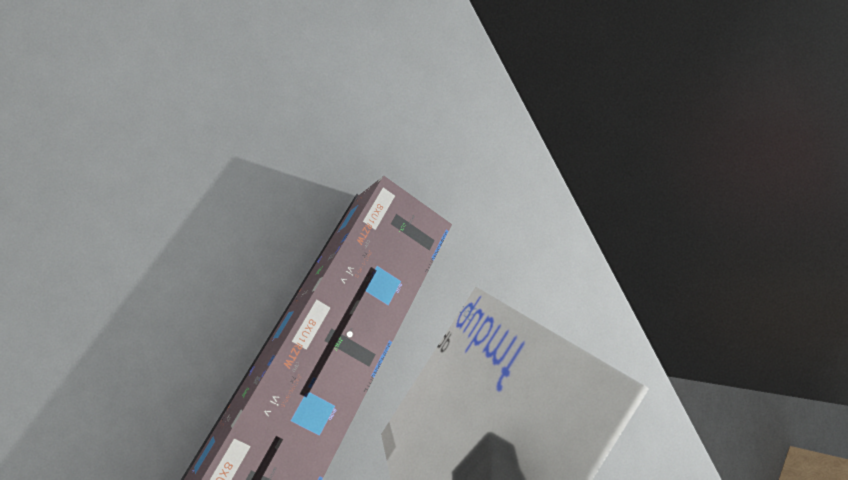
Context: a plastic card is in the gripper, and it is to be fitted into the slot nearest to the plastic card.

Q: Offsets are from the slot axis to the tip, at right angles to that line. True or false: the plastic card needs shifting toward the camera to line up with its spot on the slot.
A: True

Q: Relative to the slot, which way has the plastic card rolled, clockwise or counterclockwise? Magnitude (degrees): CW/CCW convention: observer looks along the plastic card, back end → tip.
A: 0°

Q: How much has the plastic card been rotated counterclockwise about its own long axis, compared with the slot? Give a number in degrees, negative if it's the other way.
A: 0

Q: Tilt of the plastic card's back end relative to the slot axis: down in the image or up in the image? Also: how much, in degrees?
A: down, 16°

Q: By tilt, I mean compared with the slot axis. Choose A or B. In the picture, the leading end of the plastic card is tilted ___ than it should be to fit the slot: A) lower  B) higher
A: B

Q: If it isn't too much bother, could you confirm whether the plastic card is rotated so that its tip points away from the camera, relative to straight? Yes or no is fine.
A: Yes
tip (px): (429, 360)
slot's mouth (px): (340, 328)
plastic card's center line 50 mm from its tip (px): (475, 433)
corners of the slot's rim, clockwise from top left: (370, 266), (377, 270), (306, 397), (299, 394)
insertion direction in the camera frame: [-0.43, 0.17, 0.88]
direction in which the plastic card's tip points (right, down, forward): [-0.18, -0.08, 0.98]
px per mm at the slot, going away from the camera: 2.5
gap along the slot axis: 50.8 mm
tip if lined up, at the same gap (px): (388, 326)
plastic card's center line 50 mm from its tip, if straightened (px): (529, 369)
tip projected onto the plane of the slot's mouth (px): (373, 355)
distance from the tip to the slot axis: 17.3 mm
